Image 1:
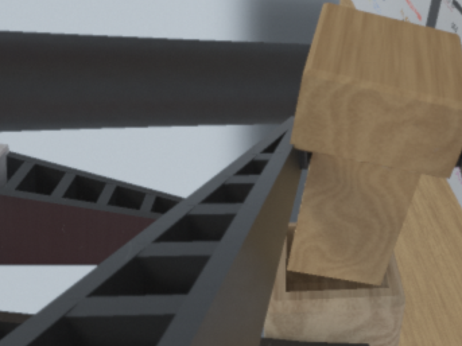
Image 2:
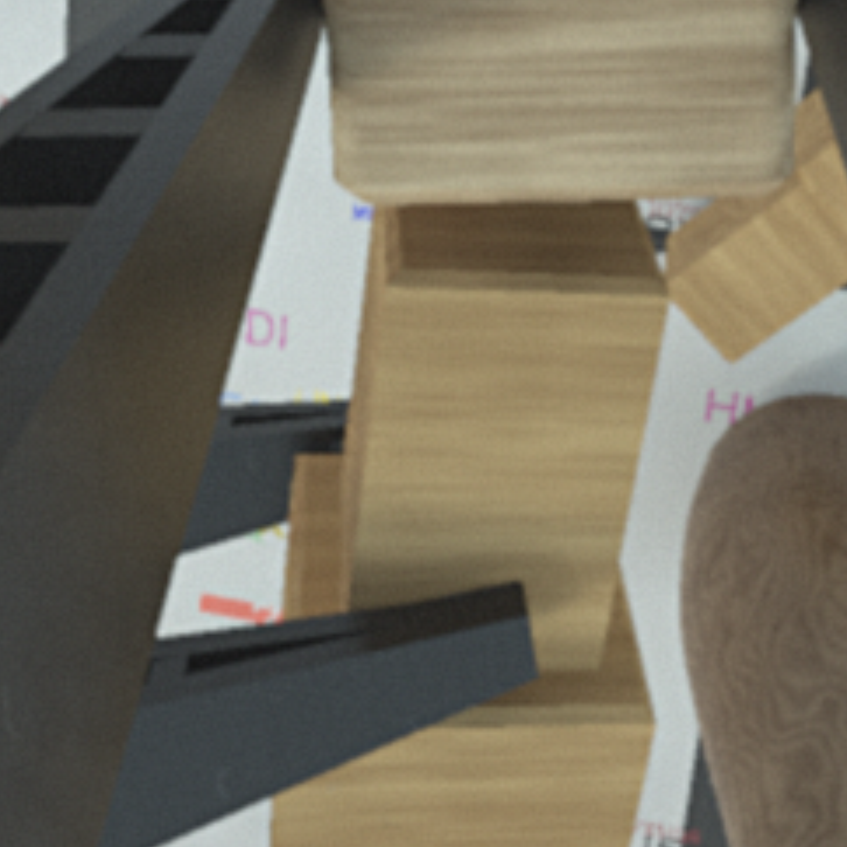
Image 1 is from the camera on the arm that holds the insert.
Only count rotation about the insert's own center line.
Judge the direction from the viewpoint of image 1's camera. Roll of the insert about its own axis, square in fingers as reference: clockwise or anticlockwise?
clockwise
